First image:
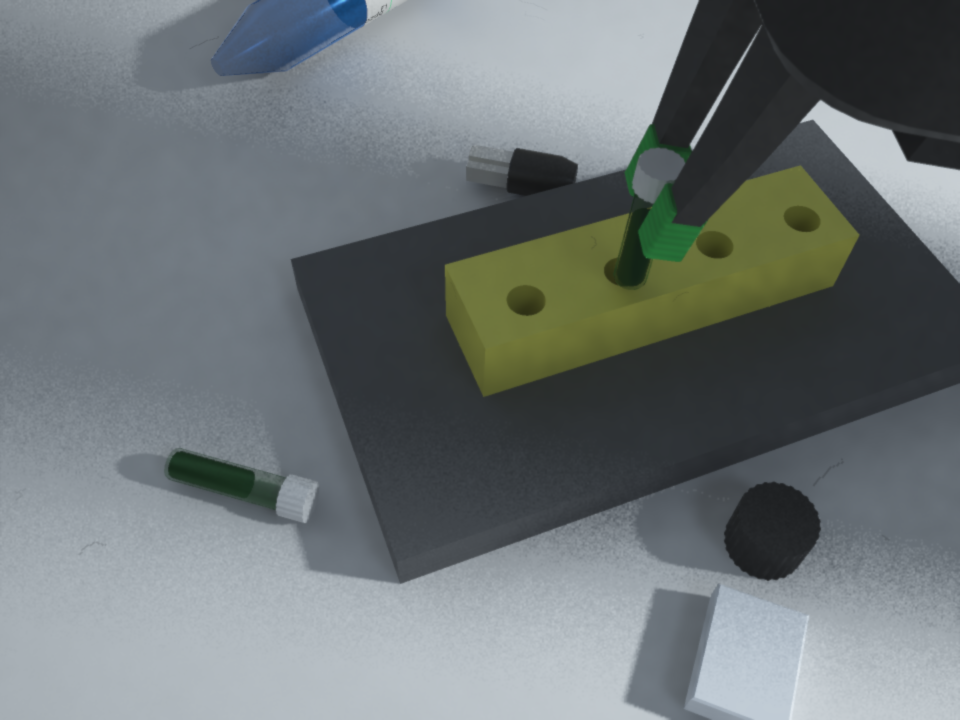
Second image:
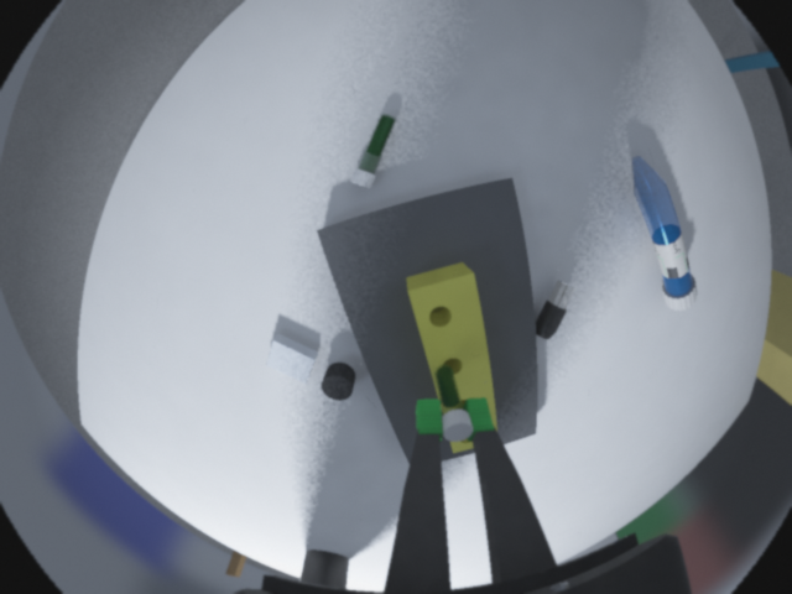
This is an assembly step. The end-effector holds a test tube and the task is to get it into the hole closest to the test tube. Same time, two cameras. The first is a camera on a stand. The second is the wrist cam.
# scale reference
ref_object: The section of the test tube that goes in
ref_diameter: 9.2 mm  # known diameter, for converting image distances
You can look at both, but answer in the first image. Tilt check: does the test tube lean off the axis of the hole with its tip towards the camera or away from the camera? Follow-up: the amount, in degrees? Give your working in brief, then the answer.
If it were straight, the test tube would be seen about 41° from end-on
It's seen about 43° from end-on
Its rear end leans 43 - 41 = 2° away from the camera, so its tip points towards the camera
Answer: 2° towards
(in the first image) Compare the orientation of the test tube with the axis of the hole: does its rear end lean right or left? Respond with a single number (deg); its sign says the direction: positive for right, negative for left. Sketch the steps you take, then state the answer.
Tip at [629, 278]
30 mm back along its center line: [652, 198]
If it were straight, that would be at [648, 199]
The difference has a component of 4.2 px right
At about 4.13 px/mm, that's 4.2 / 4.13 = 1.0 mm
Its rear end leans asin(1.0 / 30) = 2° that way, so its tip points left
Answer: 2
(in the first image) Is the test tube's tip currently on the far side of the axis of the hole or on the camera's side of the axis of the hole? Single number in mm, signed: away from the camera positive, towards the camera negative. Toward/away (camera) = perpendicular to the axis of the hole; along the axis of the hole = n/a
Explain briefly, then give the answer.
The first image: tip at [629, 278], hole at [622, 271]
The second image: tip at [443, 371], hole at [452, 366]
Let g be the gap along the axis, d the offset away from the first image's camera, and s the offset to the right in the first image
s ≈ 2.2 mm
In the first image it looks -1.4 mm out along the axis: 0.66 g + 0.75 d = -1.4
In the second image it looks -4.9 mm across the axis (right is positive): 0.77 d - 0.64 s = -4.9
Solving: g = 3.0 mm, d = -4.5 mm
Answer: -4.5
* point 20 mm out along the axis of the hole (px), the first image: [634, 221]
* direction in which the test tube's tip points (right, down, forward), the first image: [-0.06, 0.59, 0.80]
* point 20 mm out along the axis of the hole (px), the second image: [459, 390]
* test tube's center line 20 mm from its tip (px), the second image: [449, 397]
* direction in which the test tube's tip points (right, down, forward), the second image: [-0.01, -0.36, 0.93]
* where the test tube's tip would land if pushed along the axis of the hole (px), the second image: [442, 367]
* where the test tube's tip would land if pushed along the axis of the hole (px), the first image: [627, 285]
